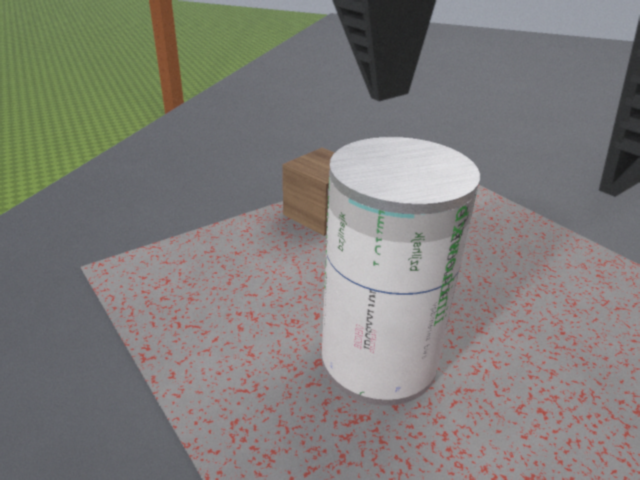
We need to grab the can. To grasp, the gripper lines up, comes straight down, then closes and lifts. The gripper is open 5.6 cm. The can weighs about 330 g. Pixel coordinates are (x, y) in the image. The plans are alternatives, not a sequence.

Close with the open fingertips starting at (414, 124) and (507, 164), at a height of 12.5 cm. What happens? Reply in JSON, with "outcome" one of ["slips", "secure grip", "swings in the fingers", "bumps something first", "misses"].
{"outcome": "misses"}

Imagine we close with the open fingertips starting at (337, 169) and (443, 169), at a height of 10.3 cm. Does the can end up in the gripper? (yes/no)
no
